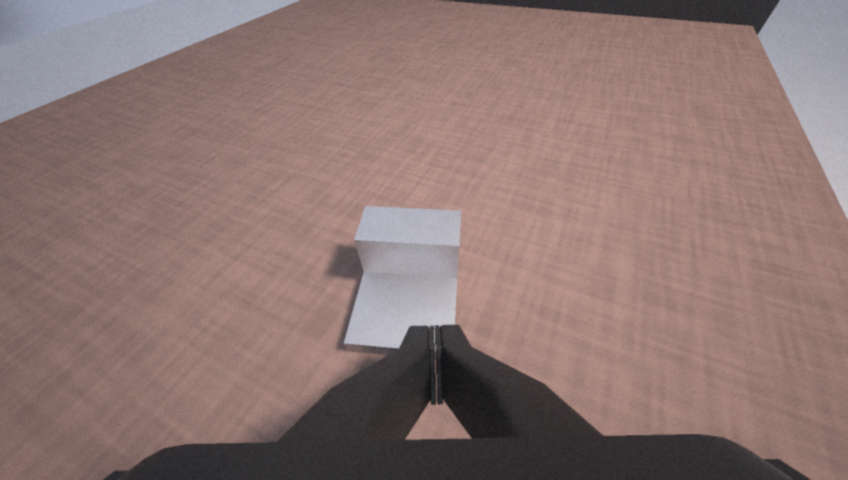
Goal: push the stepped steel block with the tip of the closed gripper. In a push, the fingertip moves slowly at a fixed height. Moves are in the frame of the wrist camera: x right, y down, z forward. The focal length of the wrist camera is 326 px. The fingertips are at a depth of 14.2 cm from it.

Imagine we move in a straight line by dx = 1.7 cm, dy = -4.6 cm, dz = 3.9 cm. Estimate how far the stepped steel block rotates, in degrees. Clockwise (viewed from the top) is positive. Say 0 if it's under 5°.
-19

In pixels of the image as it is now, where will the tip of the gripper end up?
(464, 242)

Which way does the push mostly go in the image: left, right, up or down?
up

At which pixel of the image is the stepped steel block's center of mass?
(409, 267)
